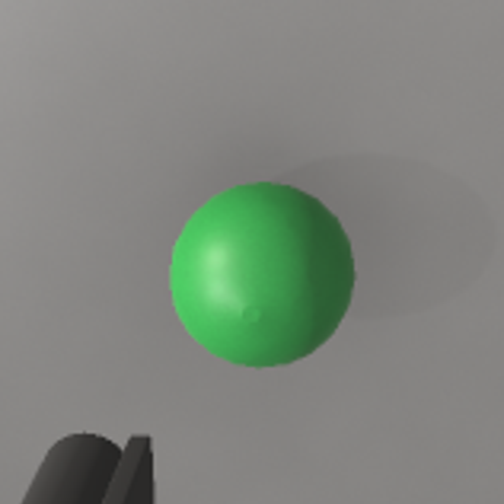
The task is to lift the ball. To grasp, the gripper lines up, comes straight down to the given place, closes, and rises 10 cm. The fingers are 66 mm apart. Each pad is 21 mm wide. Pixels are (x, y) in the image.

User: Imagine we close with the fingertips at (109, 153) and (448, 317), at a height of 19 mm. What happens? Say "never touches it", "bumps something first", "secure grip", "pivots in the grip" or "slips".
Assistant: secure grip
